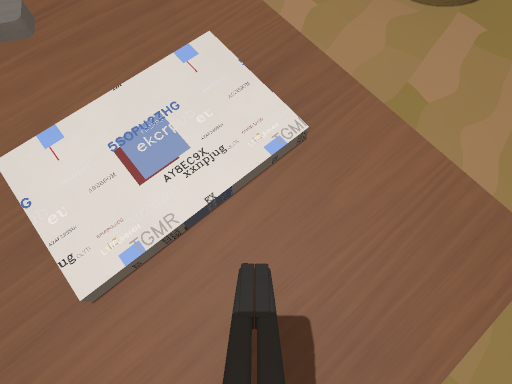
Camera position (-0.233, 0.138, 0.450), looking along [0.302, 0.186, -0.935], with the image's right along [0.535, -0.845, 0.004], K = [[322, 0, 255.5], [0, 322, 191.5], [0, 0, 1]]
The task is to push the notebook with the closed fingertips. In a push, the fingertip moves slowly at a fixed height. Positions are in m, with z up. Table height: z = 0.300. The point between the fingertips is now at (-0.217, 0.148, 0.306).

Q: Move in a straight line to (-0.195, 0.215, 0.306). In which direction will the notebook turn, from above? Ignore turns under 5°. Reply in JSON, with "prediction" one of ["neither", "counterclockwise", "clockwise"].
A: {"prediction": "neither"}

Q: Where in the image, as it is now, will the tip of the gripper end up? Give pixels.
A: (165, 156)

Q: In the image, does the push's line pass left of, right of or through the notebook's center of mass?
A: Through it

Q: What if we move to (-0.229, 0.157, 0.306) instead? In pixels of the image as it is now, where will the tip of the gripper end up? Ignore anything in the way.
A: (223, 281)
